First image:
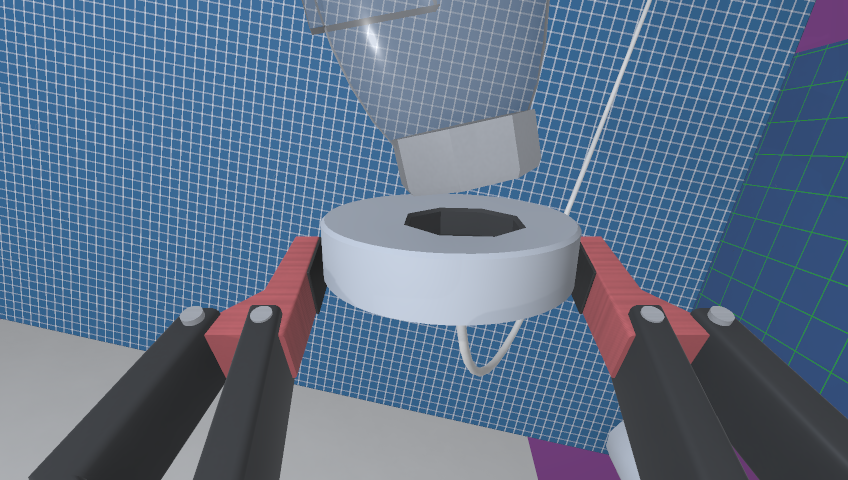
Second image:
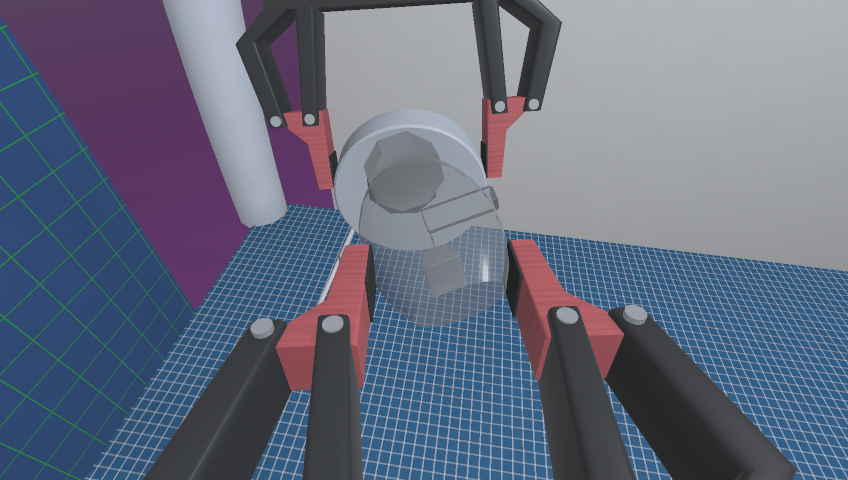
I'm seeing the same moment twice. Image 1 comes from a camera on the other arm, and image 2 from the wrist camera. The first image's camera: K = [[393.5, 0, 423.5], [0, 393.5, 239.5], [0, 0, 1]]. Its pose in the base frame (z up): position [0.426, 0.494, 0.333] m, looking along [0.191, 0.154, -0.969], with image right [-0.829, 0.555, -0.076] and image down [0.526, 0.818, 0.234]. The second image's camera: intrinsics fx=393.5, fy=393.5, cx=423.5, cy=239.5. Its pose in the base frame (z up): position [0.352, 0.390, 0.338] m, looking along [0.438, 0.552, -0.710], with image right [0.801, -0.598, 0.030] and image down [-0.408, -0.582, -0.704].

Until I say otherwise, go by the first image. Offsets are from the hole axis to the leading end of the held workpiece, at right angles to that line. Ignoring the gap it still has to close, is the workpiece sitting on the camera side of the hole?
Yes
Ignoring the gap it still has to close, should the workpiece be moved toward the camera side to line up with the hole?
No
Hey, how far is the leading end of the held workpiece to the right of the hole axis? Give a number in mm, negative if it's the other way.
+1
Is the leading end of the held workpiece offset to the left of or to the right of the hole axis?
right
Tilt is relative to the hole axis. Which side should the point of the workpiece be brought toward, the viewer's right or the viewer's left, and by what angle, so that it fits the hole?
The viewer's left, 13°
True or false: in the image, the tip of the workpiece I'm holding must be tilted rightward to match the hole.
False
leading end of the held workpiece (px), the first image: [469, 178]
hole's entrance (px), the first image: [463, 220]
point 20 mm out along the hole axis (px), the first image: [466, 146]
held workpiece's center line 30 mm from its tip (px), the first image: [442, 28]
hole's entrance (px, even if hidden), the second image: [402, 186]
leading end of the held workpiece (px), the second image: [400, 164]
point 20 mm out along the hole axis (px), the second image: [401, 212]
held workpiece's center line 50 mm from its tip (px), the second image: [434, 245]
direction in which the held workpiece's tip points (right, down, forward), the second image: [-0.26, -0.65, 0.72]
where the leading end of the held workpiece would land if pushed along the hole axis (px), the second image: [401, 146]
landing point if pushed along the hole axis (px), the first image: [466, 241]
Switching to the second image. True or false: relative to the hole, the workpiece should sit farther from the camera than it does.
True
